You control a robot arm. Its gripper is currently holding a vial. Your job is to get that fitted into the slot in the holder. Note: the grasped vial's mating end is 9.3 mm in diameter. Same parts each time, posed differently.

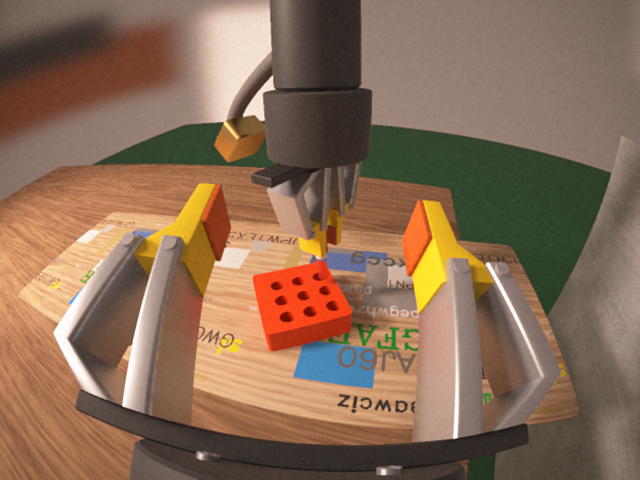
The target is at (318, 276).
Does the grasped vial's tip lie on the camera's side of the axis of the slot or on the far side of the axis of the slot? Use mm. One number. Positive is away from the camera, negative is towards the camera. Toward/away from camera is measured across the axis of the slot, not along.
-9

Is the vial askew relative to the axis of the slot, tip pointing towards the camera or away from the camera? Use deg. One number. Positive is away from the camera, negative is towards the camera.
-4

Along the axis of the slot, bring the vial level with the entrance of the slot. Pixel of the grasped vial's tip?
(324, 282)

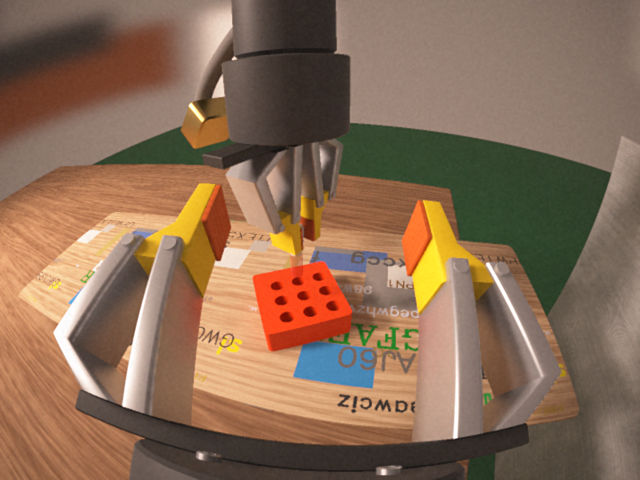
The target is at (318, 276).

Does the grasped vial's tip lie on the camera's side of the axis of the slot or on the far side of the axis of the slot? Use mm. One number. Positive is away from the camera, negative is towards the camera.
-29

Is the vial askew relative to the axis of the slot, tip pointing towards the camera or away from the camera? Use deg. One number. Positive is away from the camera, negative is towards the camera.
5

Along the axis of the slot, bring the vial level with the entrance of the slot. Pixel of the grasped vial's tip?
(299, 299)
